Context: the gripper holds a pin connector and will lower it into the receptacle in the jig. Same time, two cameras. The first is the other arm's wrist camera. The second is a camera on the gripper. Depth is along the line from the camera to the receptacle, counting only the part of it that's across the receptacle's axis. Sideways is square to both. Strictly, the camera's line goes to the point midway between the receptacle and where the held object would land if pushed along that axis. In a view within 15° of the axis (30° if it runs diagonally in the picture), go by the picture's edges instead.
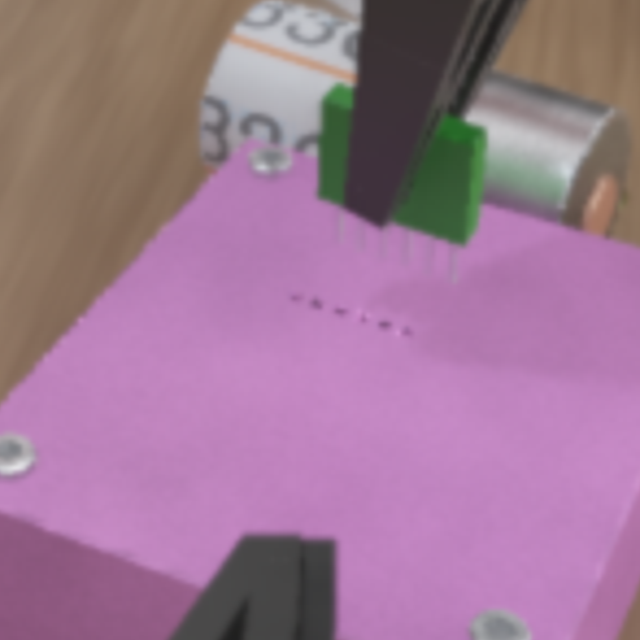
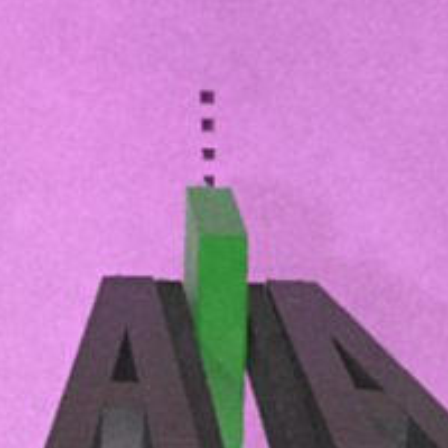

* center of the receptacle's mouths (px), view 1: [350, 313]
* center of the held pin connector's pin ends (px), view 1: [393, 261]
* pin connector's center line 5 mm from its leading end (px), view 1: [396, 222]
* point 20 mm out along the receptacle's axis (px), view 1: [362, 154]
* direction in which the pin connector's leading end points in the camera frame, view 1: [-0.01, 0.85, 0.53]
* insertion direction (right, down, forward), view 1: [-0.04, 0.88, 0.48]
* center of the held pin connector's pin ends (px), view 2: [199, 261]
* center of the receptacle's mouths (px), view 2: [208, 168]
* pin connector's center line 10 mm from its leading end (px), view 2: [210, 304]
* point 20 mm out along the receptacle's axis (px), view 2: [249, 238]
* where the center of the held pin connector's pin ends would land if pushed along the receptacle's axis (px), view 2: [182, 224]
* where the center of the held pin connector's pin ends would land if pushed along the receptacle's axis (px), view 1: [386, 340]

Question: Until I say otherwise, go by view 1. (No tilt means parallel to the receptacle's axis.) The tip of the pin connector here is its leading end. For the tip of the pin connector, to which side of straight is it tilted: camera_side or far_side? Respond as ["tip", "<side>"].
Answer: ["tip", "far_side"]

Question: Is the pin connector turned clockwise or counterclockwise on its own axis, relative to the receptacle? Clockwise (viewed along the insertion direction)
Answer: clockwise

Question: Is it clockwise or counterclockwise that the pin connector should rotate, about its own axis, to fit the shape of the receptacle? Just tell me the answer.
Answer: counterclockwise

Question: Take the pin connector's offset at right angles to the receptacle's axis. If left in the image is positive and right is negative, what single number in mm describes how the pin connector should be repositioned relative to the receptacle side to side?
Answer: +4.0 mm

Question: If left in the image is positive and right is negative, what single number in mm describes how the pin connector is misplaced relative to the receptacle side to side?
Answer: -4.0 mm

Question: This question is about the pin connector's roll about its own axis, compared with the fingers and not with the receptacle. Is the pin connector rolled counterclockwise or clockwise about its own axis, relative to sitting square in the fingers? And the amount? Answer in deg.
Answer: 0.0 degrees

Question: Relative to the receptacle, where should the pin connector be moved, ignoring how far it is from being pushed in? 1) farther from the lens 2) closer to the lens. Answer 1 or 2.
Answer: 1

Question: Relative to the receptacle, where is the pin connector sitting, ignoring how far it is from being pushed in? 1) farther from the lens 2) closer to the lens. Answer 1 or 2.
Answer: 2

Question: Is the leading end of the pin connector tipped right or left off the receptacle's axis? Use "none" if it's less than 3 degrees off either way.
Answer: none
